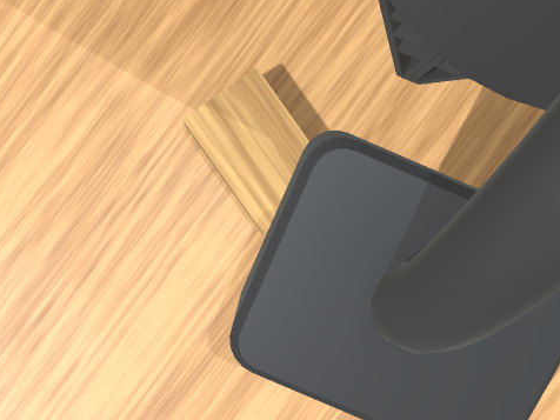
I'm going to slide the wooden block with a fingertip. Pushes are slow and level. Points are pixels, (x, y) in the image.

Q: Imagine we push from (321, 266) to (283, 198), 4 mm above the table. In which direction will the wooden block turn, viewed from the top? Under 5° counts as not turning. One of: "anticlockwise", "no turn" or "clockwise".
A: no turn
